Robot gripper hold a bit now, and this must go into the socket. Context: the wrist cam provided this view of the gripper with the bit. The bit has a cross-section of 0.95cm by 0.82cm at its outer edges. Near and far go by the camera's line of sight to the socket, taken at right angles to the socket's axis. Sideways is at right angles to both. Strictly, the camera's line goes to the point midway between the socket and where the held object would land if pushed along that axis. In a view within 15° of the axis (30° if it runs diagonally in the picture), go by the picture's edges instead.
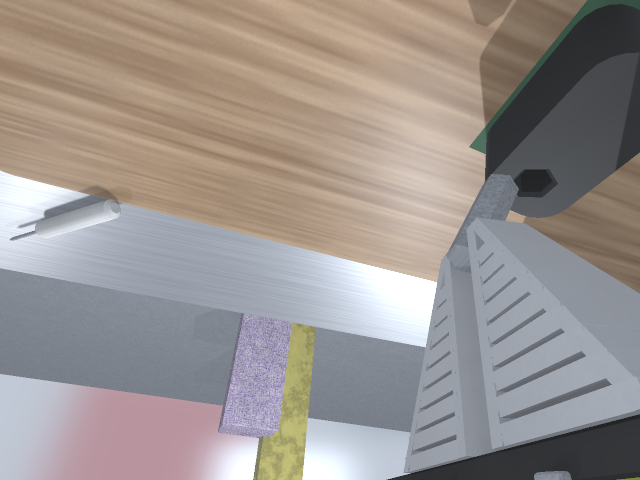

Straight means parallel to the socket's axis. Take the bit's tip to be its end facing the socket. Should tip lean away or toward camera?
toward

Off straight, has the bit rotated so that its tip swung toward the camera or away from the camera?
Away from the camera

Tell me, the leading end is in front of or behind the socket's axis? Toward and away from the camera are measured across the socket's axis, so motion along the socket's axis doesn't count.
In front

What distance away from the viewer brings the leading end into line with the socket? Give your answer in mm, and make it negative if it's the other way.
6

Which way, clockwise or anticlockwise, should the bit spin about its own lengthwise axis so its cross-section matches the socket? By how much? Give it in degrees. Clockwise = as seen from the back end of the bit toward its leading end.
5° clockwise
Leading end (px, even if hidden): [500, 185]
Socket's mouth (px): [533, 183]
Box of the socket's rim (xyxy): [515, 171, 552, 194]
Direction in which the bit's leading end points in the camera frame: [0.52, -0.64, 0.57]
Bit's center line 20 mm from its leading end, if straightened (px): [500, 241]
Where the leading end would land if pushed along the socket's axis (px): [500, 171]
